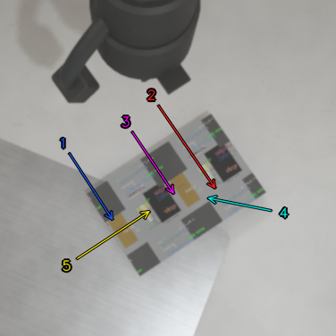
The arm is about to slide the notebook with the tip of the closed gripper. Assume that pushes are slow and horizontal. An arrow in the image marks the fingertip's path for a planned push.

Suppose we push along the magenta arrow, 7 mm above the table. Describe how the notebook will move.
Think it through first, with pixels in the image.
The push goes from (132, 132) to (173, 192).
In the image, it goes mostly down.
The center of mass is at (175, 193).
The push's line passes through the center of mass.
Pushing down, through the center of mass, slides it with almost no turn.
Answer: It slides along with almost no turn.
